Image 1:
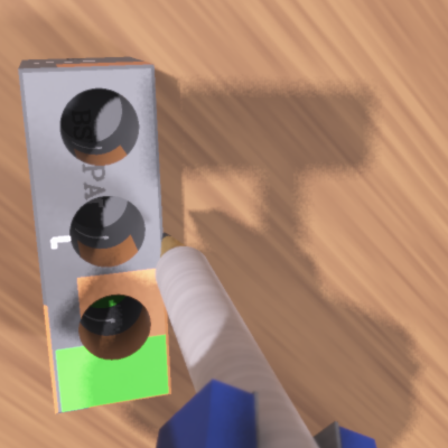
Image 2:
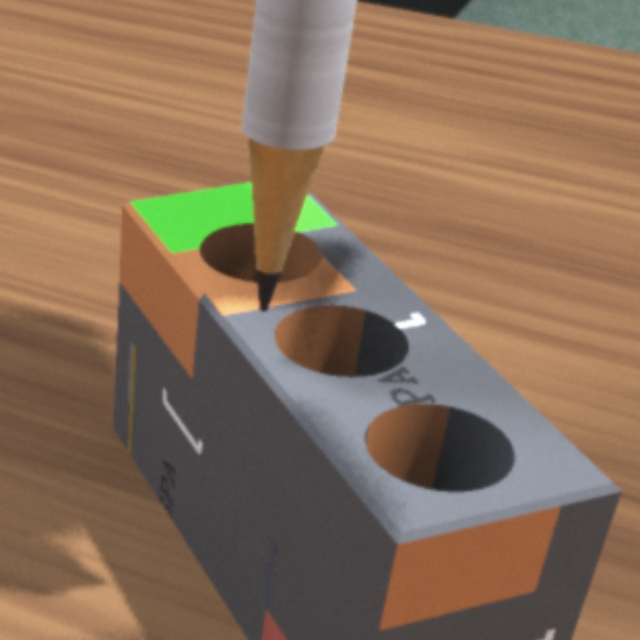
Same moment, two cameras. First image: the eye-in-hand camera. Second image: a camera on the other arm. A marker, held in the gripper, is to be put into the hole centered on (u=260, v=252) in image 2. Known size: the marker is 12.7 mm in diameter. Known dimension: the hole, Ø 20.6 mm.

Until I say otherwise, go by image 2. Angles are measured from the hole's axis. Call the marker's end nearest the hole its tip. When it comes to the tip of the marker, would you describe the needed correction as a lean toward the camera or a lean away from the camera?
Away
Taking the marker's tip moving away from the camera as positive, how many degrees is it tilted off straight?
-2°
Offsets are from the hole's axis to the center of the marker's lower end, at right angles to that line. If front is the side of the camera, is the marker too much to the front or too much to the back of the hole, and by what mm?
Too much to the front, 32.3 mm.
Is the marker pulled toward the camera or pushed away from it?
pulled
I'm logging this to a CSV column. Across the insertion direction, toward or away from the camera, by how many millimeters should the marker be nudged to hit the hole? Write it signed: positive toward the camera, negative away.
-32.3
